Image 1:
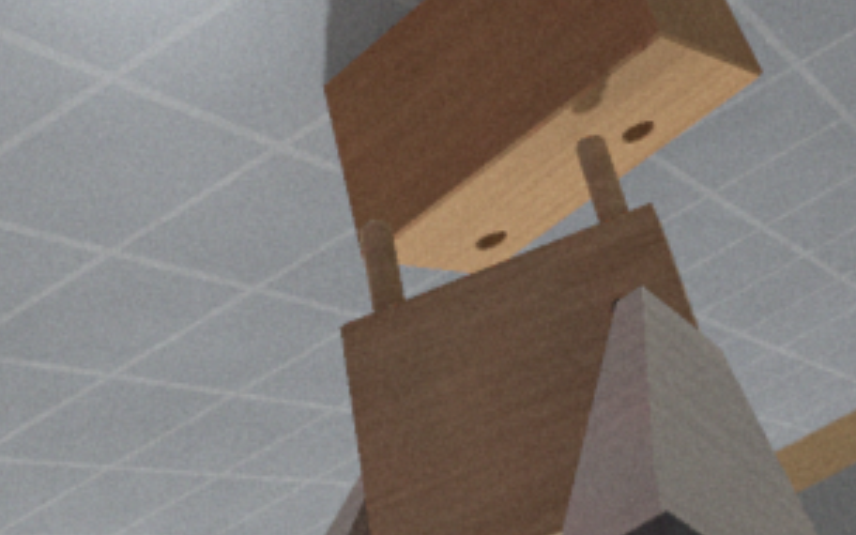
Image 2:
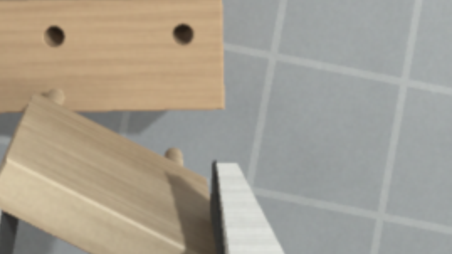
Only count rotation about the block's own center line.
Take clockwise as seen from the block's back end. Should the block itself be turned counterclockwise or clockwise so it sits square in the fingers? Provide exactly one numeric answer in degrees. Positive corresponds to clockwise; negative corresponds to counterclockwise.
-27
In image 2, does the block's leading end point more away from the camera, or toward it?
Away
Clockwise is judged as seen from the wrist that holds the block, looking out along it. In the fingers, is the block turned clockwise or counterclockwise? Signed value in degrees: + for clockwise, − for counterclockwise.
27
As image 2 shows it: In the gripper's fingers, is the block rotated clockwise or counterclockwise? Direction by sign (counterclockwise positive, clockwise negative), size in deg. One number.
-27
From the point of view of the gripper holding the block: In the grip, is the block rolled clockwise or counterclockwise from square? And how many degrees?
27° clockwise
